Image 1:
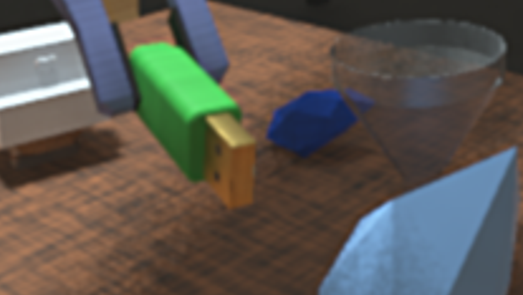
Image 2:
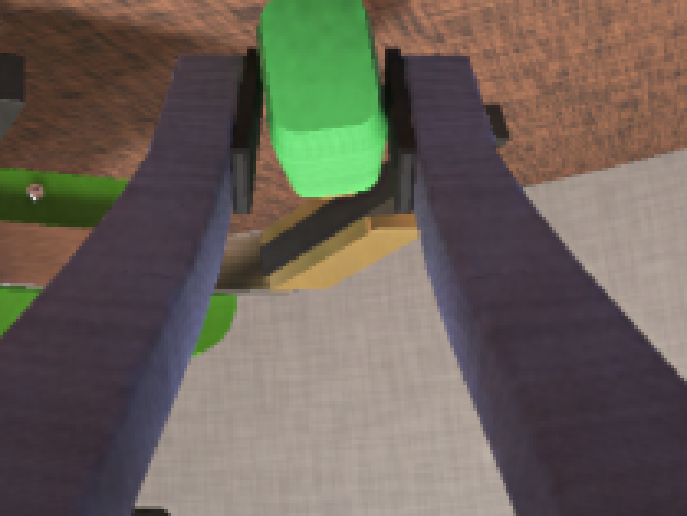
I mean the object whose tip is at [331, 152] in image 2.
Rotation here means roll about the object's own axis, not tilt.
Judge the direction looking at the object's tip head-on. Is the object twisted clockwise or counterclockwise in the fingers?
clockwise

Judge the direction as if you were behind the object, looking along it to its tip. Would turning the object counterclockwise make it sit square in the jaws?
no
